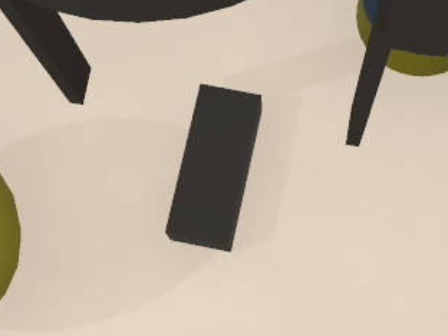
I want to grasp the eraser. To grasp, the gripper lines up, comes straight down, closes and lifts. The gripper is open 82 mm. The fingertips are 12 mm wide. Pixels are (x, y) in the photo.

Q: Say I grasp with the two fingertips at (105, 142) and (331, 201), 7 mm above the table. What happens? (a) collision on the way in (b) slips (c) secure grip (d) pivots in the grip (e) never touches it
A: c
